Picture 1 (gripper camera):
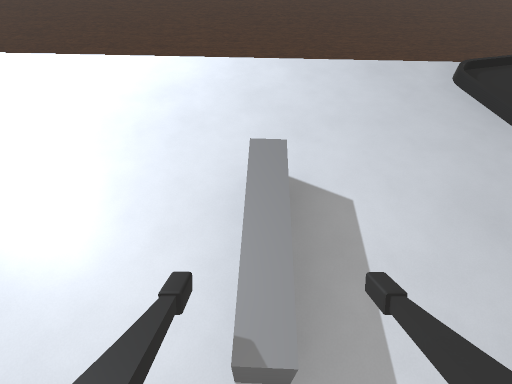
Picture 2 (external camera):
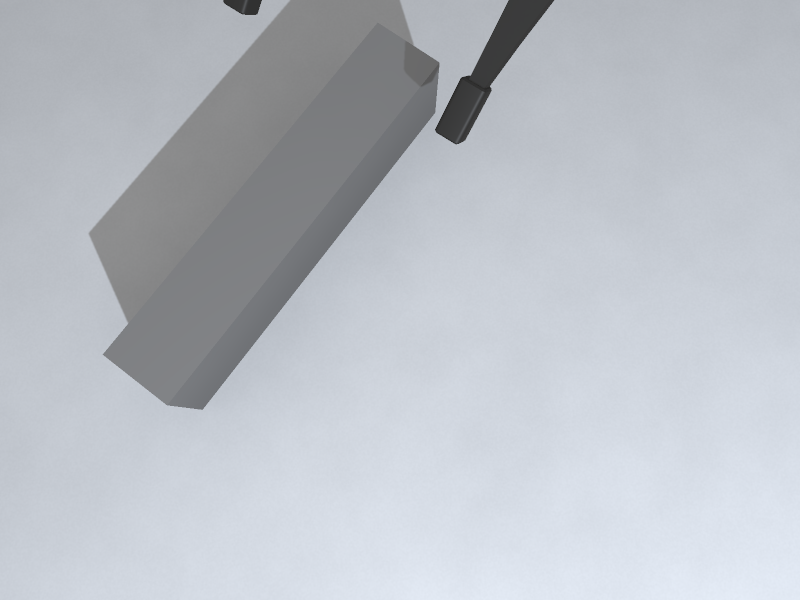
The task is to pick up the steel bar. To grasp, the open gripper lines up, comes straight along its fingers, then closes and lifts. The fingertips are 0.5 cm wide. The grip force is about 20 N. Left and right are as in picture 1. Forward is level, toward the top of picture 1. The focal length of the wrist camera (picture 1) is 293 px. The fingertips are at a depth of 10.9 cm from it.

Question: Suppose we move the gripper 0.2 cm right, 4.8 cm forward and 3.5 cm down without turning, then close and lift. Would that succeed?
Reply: Yes

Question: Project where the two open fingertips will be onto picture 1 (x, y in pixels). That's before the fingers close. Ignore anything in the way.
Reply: (217, 227) and (329, 227)

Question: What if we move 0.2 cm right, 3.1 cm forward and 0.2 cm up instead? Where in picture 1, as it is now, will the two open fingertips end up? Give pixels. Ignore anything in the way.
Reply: (207, 210) and (353, 211)

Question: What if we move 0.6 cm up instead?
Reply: (189, 273) and (370, 273)
